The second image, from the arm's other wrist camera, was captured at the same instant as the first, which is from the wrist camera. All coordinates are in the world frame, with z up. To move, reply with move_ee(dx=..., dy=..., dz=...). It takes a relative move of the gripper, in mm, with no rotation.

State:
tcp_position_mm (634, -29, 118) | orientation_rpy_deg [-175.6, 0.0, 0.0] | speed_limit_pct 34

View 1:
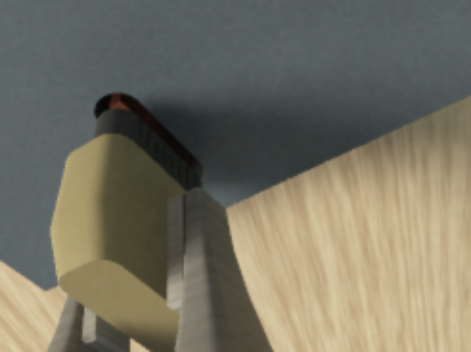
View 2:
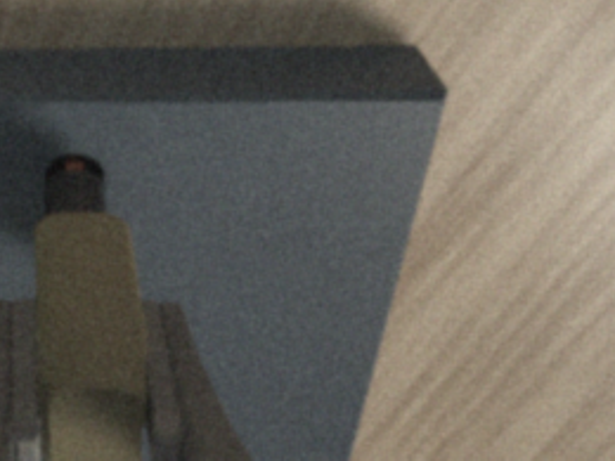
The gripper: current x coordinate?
634
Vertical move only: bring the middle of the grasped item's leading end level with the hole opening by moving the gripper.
move_ee(dx=0, dy=0, dz=-2)
